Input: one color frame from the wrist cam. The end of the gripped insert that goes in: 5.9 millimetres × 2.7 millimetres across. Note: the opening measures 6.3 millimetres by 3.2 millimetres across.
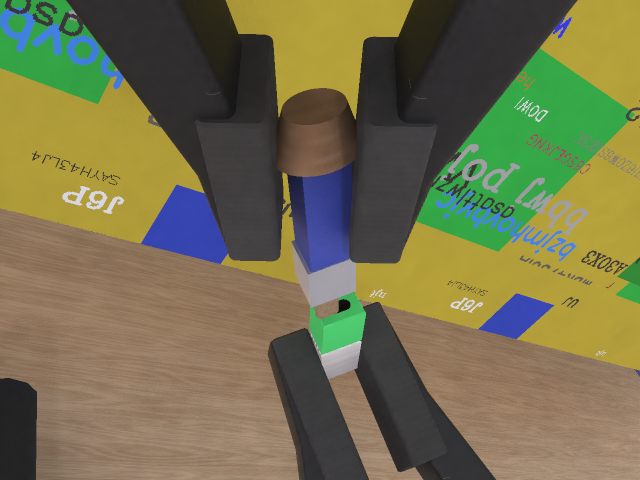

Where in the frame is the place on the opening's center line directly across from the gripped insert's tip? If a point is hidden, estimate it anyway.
(338, 306)
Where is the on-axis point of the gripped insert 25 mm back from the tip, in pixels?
(323, 249)
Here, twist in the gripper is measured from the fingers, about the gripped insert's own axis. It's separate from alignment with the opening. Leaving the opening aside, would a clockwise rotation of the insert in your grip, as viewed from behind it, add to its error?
No
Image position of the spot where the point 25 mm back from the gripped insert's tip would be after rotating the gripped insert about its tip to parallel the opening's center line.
(331, 248)
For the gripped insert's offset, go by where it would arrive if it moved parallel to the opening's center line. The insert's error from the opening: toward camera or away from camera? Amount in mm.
Toward camera, 1.9 mm.
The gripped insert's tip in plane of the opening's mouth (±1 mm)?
Yes
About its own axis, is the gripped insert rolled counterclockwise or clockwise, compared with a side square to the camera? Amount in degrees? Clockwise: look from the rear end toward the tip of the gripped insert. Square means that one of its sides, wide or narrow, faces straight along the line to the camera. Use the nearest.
20° counterclockwise
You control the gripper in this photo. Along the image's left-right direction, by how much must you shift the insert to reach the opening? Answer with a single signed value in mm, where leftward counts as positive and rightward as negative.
-2.5 mm
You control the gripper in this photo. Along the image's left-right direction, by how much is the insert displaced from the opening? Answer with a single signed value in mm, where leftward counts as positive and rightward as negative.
+2.5 mm
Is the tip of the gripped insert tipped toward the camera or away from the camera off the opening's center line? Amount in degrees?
1° away
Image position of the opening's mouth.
(338, 306)
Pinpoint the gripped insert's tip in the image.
(327, 311)
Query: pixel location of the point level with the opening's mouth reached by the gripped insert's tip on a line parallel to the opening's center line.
(327, 312)
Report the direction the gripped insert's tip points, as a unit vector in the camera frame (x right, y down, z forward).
[0.04, 0.61, 0.79]
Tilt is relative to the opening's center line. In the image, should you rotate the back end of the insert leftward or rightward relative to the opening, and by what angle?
Rightward, 4°
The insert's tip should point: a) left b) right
a
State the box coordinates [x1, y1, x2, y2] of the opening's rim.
[325, 299, 350, 314]
